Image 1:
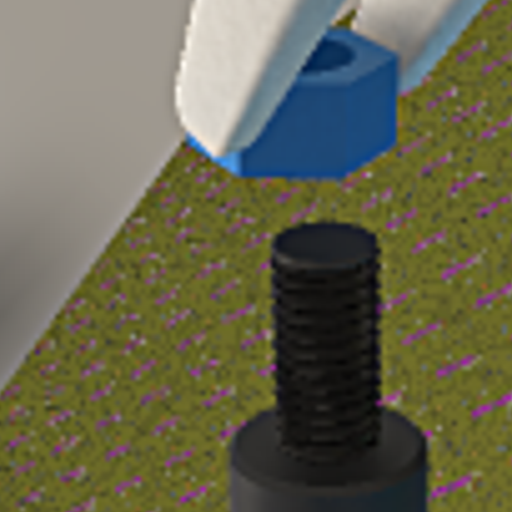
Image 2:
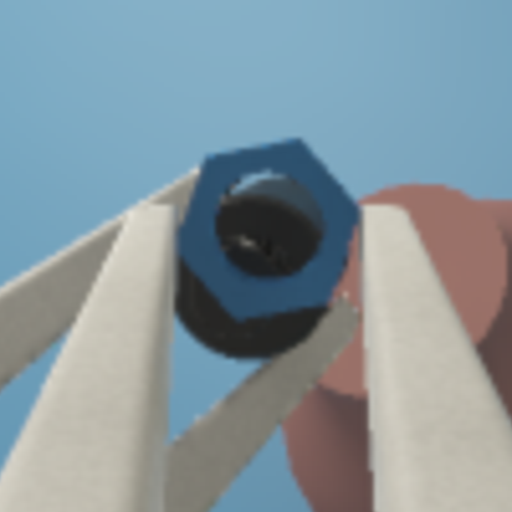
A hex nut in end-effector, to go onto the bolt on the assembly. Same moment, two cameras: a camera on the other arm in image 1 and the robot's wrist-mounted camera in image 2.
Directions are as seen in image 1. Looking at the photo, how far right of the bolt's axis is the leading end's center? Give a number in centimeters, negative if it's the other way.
-0.22

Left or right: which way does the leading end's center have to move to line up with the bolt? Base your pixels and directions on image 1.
Right

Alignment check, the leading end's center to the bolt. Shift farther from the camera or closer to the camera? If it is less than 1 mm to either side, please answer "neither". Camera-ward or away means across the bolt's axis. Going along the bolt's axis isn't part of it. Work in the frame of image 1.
Closer

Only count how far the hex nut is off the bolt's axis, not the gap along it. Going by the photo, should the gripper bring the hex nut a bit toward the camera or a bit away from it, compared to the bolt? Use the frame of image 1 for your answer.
A bit toward the camera, 6.1 mm.

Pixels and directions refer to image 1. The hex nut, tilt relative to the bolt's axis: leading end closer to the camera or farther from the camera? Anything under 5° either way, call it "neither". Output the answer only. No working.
neither
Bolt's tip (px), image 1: [325, 241]
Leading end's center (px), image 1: [292, 148]
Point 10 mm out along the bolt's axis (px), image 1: [323, 103]
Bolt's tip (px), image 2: [235, 290]
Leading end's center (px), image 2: [270, 224]
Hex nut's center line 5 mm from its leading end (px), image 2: [268, 228]
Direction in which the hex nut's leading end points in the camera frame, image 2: [0.03, 0.02, 1.00]
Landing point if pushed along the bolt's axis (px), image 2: [273, 222]
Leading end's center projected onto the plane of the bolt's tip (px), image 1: [293, 208]
